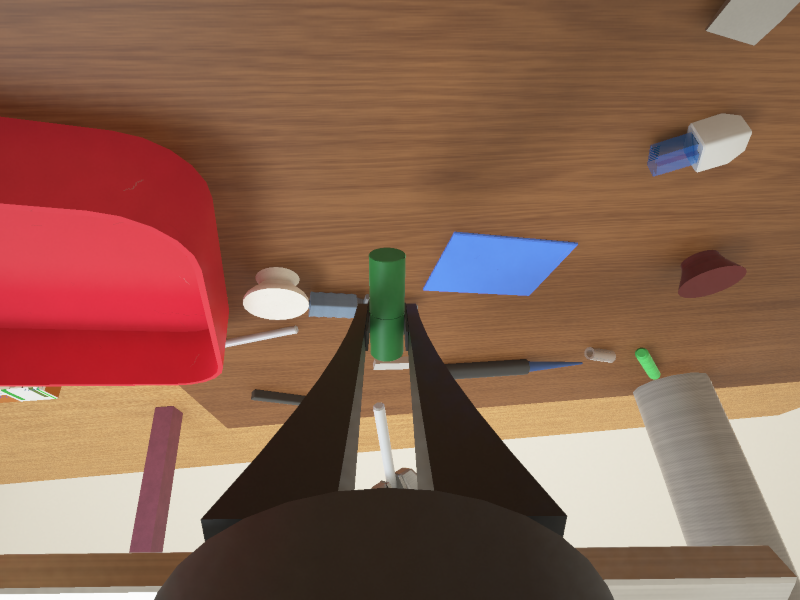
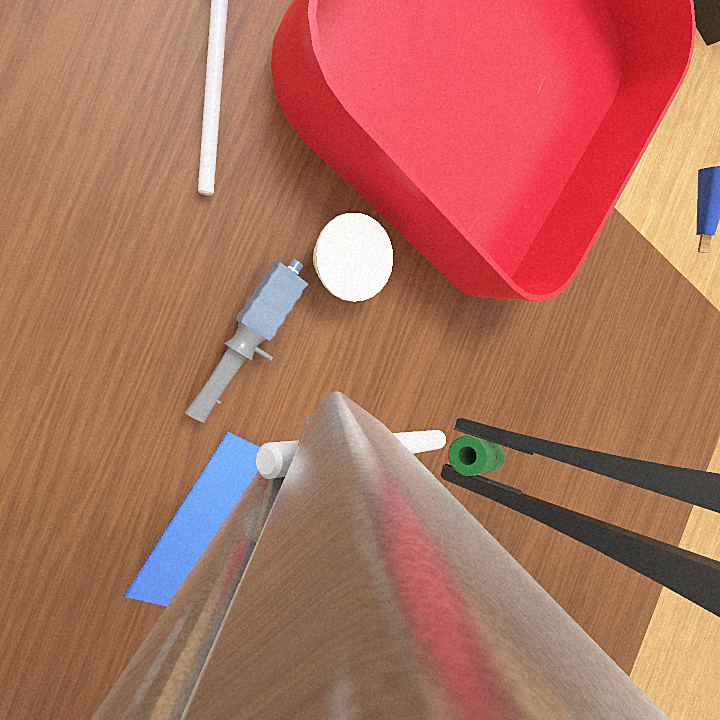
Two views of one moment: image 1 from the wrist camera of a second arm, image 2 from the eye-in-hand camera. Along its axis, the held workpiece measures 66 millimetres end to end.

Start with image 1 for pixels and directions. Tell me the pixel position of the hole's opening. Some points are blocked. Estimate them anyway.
(386, 352)
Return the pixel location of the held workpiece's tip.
(378, 405)
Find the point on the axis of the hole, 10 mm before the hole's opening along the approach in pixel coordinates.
(386, 372)
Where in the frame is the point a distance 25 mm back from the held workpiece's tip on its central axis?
(384, 443)
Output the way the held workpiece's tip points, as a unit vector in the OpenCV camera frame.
[-0.09, -0.84, -0.54]
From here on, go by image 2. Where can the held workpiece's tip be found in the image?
(437, 439)
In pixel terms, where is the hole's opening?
(467, 455)
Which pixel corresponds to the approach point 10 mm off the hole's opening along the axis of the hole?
(460, 455)
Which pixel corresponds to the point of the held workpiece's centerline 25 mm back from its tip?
(396, 444)
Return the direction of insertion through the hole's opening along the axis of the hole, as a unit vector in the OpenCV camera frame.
[0.44, 0.21, 0.88]
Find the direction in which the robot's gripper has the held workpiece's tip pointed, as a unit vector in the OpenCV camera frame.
[0.52, 0.12, 0.84]
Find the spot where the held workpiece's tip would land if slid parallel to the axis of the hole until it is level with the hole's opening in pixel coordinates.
(462, 442)
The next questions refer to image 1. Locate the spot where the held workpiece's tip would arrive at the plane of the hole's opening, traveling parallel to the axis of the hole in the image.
(378, 348)
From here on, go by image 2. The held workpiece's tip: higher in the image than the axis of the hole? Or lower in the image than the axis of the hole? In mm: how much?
higher, 4 mm
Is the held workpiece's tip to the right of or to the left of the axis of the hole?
left
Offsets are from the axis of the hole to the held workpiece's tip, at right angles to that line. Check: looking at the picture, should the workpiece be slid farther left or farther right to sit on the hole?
Farther right
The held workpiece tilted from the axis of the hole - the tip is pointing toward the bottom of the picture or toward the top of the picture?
up
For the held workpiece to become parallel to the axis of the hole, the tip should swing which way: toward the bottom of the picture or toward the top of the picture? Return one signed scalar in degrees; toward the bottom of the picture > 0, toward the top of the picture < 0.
5
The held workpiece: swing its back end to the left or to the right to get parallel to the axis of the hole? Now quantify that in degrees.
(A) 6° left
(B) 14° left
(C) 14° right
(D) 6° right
D
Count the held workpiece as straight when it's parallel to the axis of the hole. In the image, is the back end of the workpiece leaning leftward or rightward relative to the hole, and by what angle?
Leftward, 6°
